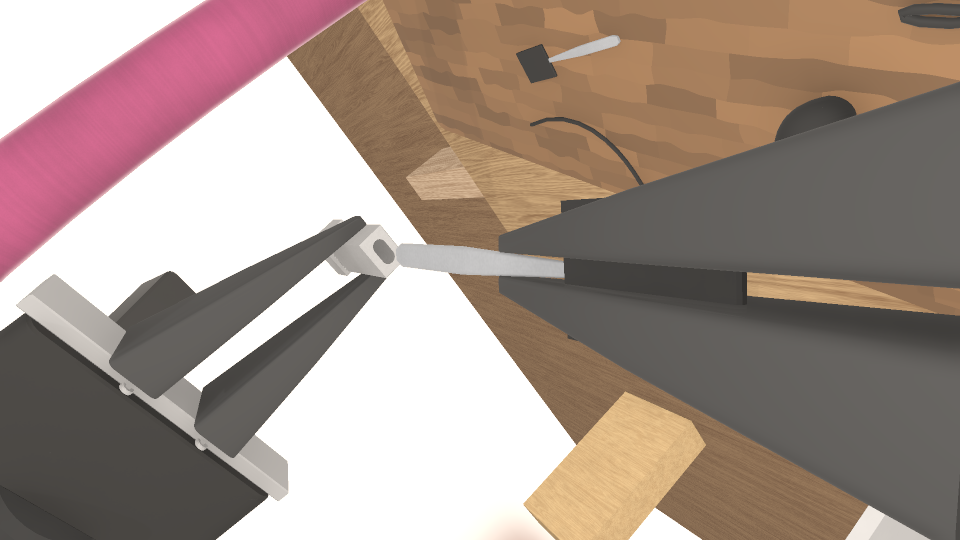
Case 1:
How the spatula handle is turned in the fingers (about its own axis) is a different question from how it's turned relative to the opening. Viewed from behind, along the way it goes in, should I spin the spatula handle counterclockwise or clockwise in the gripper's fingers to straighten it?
clockwise
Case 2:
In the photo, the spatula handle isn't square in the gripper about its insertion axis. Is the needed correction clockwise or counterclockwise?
Clockwise
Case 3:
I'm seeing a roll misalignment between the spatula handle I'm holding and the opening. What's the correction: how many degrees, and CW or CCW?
37° CCW
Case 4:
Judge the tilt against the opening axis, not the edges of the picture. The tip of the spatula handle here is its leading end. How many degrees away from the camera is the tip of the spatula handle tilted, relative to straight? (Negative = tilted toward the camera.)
3°
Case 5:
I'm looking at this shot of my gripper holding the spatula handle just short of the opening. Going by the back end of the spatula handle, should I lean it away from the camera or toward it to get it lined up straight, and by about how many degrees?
Away from the camera, 3°
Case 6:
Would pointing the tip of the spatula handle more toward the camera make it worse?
No
